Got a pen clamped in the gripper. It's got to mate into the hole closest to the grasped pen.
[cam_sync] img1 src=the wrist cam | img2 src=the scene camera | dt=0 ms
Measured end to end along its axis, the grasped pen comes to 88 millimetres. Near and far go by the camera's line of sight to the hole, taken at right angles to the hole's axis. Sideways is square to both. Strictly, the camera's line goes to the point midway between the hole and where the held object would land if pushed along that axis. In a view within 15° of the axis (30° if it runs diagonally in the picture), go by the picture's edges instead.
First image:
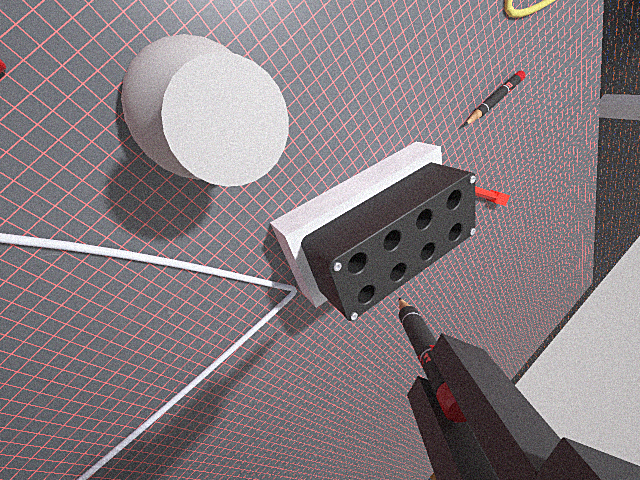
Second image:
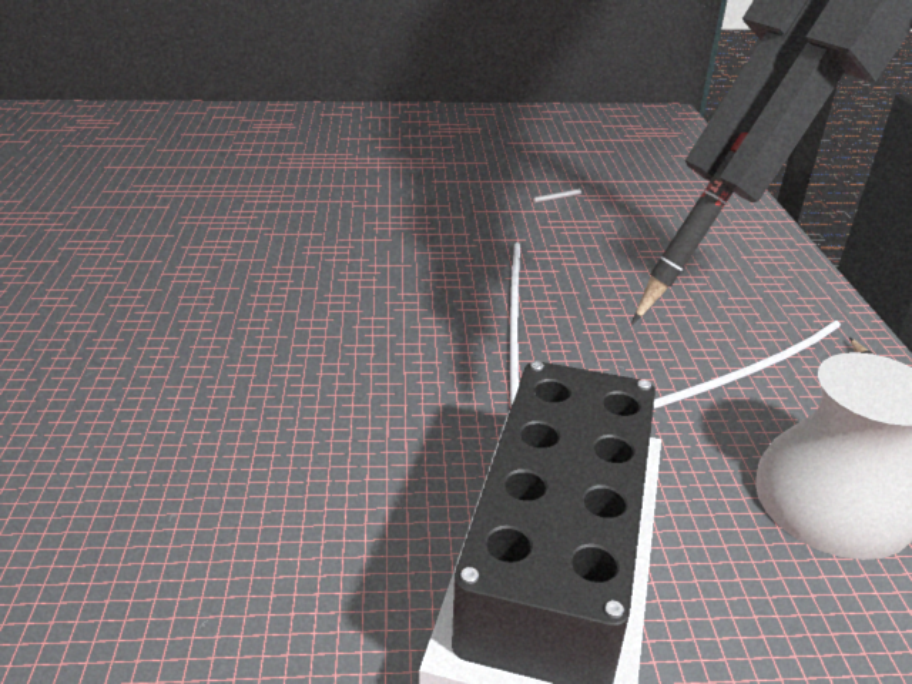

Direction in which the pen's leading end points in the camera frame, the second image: [-0.50, 0.84, 0.23]
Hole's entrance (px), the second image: (621, 403)
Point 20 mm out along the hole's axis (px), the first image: (376, 277)
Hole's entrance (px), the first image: (358, 263)
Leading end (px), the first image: (399, 298)
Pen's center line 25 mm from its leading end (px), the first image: (410, 317)
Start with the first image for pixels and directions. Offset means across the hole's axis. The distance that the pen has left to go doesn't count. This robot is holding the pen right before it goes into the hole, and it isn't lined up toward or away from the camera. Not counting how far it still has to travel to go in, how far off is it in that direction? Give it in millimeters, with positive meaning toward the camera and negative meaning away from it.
-1 mm
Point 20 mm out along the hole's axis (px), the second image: (627, 367)
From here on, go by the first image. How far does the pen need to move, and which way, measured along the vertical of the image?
2 mm toward the top
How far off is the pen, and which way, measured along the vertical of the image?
2 mm toward the bottom
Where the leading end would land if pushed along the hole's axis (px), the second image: (617, 401)
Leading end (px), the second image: (631, 324)
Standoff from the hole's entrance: 41 mm
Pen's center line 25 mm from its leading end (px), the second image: (664, 273)
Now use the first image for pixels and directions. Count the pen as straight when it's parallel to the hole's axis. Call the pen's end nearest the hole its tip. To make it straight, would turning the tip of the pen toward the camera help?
Yes
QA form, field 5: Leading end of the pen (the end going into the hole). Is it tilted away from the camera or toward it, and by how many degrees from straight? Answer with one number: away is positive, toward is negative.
32.5°
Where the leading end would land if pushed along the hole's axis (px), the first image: (357, 266)
